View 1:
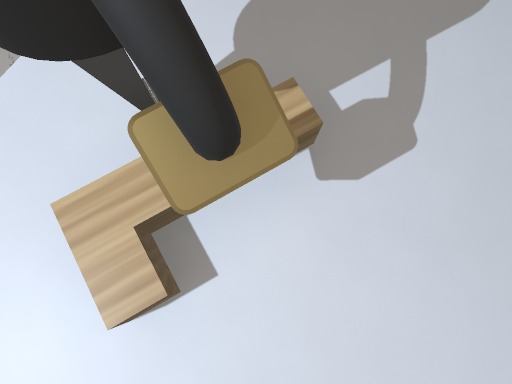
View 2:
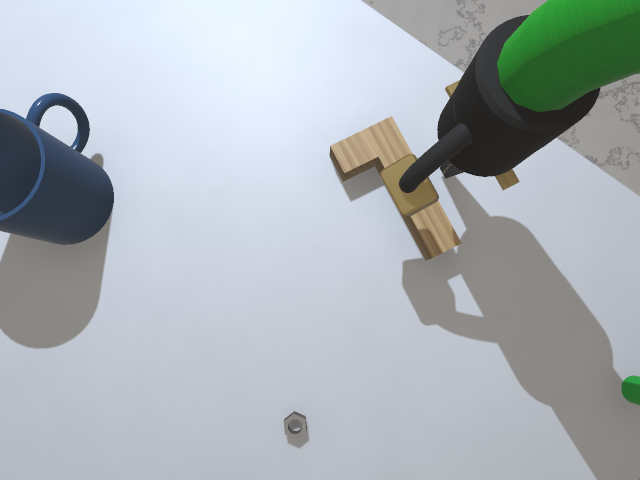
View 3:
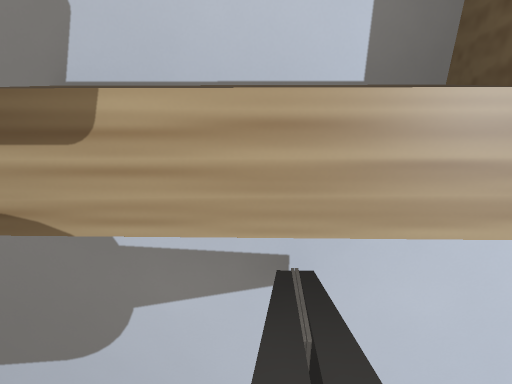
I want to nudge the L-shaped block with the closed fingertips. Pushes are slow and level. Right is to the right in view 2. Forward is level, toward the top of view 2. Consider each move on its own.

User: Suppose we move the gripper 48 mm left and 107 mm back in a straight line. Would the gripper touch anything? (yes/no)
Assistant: yes

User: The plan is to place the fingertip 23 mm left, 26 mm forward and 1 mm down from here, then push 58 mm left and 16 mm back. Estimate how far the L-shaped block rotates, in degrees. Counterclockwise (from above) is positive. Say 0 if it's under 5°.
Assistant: 30

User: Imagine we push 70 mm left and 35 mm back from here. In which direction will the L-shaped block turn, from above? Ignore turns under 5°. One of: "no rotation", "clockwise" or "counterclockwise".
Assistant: clockwise

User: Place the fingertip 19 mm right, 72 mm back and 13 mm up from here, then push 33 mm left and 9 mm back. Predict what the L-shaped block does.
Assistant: It slides, and turns clockwise by about 15° (seen from above).

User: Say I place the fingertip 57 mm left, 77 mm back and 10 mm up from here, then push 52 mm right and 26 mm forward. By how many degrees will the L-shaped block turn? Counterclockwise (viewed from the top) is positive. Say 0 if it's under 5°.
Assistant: 24

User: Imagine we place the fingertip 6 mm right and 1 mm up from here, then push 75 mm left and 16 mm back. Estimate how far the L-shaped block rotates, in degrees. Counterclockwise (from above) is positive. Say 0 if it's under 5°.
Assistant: 0

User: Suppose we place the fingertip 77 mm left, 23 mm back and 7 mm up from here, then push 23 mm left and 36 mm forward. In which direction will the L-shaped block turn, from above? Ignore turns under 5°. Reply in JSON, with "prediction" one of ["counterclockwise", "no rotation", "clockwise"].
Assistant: {"prediction": "clockwise"}

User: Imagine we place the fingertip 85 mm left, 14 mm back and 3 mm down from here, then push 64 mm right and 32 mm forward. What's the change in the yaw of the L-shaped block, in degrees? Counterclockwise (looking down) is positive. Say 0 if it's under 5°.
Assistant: -34
